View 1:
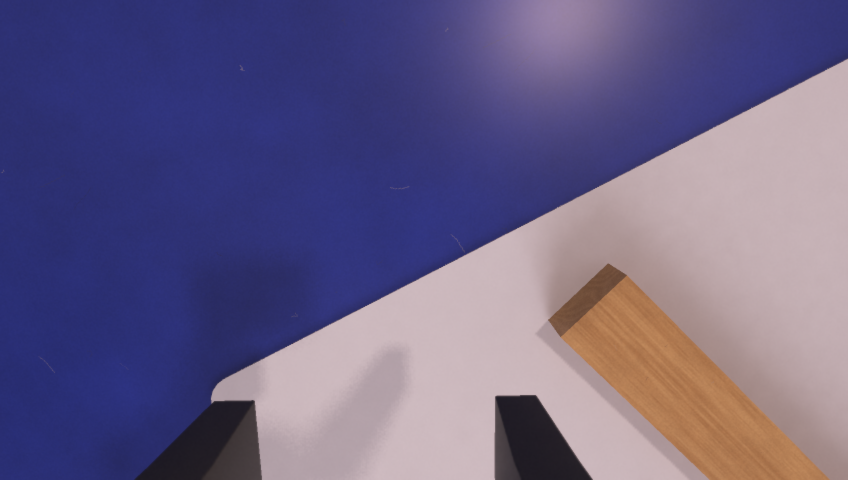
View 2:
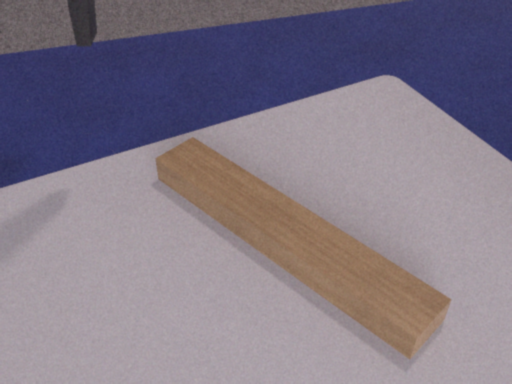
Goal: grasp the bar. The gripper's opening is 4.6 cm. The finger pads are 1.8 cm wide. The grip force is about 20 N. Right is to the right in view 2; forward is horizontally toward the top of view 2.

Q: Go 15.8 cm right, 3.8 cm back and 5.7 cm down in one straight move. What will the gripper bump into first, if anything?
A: Nothing
